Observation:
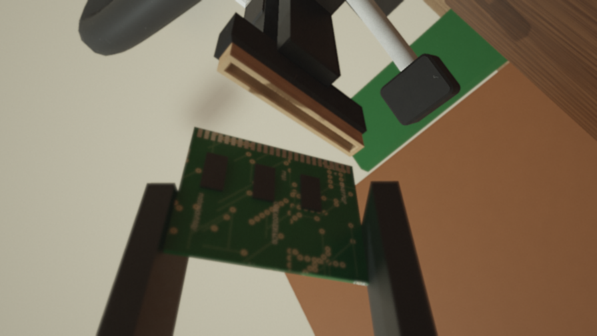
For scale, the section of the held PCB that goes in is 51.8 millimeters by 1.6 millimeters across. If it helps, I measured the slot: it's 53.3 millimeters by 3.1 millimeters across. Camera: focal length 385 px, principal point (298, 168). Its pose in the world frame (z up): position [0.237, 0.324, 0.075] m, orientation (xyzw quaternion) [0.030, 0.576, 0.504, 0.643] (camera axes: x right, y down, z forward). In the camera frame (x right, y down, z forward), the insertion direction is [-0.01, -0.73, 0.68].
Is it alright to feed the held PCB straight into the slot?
No. Turn the held PCB 20.3° clockwise, as seen from its rear end. Shift the held PCB 6.4 mm right and 4.4 mm closer to the camera. Then push it straight in.
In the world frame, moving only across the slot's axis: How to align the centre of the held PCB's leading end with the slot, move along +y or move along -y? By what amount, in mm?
1.3 mm +y
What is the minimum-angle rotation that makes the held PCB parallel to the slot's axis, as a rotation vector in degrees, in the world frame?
[0, 0, 0]
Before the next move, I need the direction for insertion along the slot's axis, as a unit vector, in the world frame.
[0.98, 0.00, -0.22]
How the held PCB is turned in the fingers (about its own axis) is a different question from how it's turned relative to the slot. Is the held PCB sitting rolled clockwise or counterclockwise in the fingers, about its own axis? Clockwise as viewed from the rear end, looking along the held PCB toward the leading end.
Clockwise
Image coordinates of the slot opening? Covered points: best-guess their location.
(297, 112)
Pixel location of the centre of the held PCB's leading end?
(277, 148)
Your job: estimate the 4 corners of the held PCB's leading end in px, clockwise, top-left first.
(196, 126), (350, 165), (348, 168), (195, 130)
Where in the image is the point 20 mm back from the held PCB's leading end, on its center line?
(275, 199)
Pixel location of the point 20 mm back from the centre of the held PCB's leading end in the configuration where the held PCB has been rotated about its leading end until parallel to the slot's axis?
(275, 198)
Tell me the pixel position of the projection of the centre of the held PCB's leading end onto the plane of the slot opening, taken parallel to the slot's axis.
(277, 122)
